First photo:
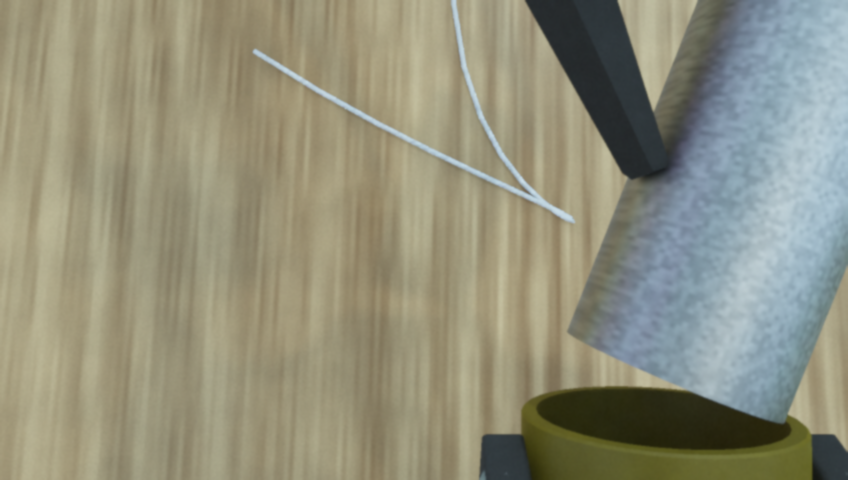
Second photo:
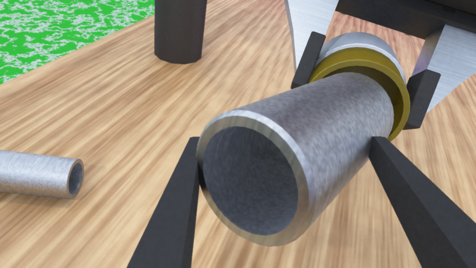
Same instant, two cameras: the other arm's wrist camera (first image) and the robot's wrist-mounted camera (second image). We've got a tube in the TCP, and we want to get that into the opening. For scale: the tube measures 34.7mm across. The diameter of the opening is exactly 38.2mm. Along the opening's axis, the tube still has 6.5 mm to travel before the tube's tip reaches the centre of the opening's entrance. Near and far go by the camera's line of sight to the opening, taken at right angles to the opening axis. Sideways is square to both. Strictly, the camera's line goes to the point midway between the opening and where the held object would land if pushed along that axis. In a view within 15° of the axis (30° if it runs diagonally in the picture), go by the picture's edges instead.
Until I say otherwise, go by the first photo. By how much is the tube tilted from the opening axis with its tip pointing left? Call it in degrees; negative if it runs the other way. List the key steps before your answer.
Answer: Tip at [668, 373]
50 mm back along its center line: [783, 85]
If it were straight, that would be at [666, 67]
The difference has a component of 119.9 px right
At about 6.8 px/mm, that's 119.9 / 6.8 = 17.6 mm
Its rear end leans asin(17.6 / 50) = 21° that way, so its tip points left
Answer: 21
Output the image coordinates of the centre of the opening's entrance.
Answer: [655, 413]
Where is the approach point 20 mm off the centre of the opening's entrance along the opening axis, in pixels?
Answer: [654, 289]
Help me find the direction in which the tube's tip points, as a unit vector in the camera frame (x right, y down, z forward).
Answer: [-0.36, 0.93, 0.02]
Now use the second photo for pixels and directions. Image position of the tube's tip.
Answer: [347, 115]
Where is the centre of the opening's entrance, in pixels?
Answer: [353, 110]
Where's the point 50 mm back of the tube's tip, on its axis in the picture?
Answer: [288, 154]
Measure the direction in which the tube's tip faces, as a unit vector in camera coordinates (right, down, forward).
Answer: [0.60, -0.27, 0.75]
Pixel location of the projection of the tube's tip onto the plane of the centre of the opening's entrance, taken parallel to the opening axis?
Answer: [347, 109]
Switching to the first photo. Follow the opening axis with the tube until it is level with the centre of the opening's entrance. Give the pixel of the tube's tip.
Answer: [668, 412]
